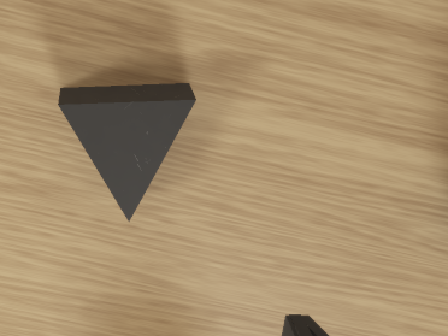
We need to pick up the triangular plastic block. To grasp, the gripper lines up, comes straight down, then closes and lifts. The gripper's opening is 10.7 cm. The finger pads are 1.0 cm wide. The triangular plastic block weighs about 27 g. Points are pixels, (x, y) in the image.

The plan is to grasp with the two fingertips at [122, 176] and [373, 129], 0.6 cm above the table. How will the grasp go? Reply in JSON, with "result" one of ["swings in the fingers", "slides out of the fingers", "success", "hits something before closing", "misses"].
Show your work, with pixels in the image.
Way in: a finger hits the triangular plastic block at [120, 182].
Answer: {"result": "hits something before closing"}
